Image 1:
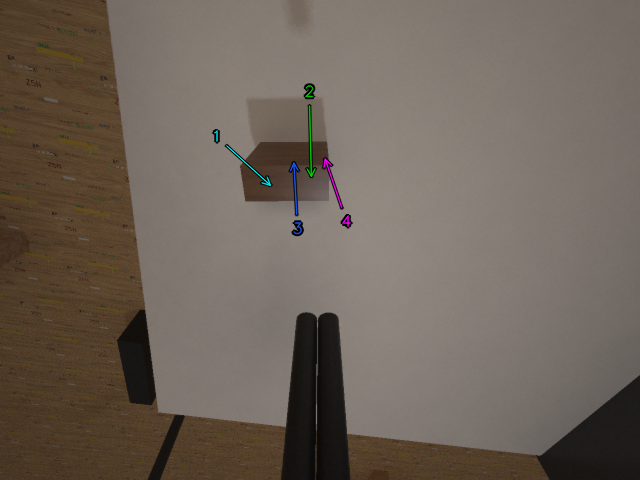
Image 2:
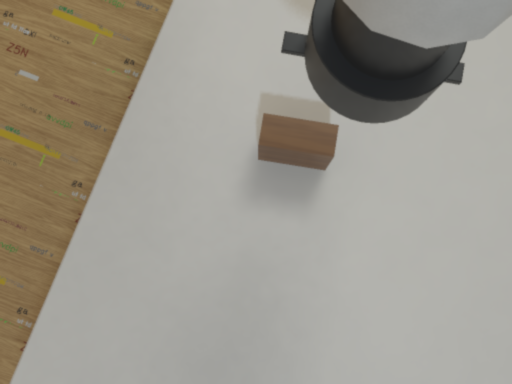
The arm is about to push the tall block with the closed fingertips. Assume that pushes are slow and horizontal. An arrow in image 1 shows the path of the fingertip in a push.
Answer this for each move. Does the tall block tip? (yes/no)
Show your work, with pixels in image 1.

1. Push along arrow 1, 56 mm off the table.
Center of mass: [290, 168]
Path: [226, 145] to [270, 185]
The push is 56 mm up, and the edge of the base is 28 mm past the center of mass.
Tipping takes table friction over about 0.5, and most tables have less.
Answer: no
